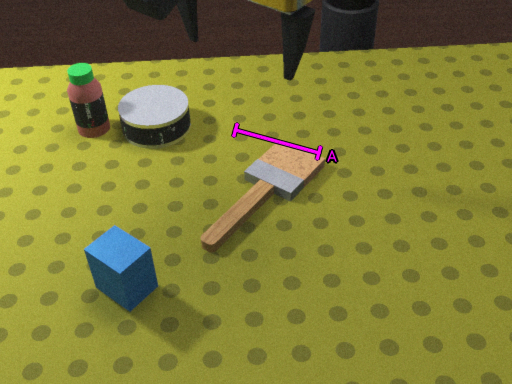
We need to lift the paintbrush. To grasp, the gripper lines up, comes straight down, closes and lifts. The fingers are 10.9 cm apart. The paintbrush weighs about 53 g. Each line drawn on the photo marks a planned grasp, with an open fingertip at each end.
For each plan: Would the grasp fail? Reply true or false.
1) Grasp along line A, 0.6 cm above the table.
true
